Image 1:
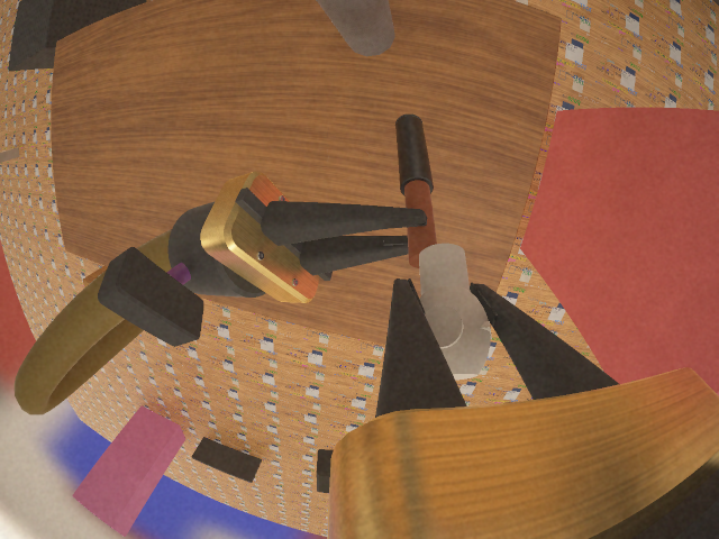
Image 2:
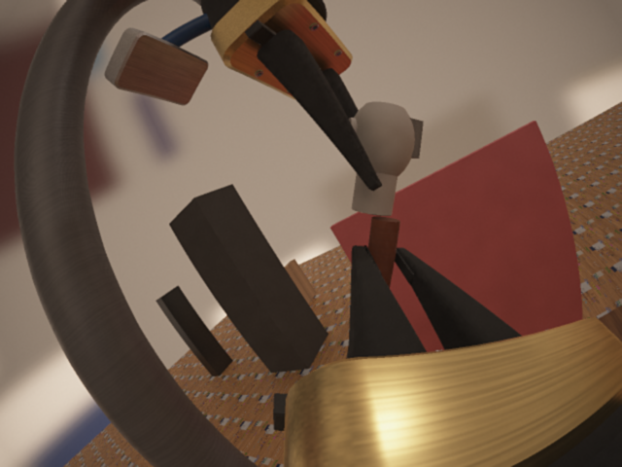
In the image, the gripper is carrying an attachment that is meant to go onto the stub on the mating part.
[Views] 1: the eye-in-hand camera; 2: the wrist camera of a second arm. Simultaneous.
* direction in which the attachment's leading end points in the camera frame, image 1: [0.03, -0.89, 0.45]
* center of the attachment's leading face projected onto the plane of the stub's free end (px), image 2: [371, 215]
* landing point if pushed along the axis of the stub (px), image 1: [441, 251]
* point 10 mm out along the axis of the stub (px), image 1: [425, 280]
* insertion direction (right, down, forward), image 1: [0.04, -0.87, 0.49]
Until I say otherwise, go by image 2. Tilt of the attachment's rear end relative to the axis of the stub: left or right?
right
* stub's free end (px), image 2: [386, 219]
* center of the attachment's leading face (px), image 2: [371, 211]
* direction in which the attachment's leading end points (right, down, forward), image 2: [-0.12, 0.97, 0.23]
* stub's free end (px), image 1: [423, 261]
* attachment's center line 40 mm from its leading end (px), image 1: [449, 345]
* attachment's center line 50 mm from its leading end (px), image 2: [384, 113]
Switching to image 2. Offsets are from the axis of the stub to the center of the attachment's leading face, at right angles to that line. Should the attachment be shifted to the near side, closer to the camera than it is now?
Yes
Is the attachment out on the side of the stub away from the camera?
Yes
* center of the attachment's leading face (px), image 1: [441, 255]
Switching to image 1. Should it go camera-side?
No.
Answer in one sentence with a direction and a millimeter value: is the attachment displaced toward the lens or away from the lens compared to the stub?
It is displaced 6.4 mm toward the lens.
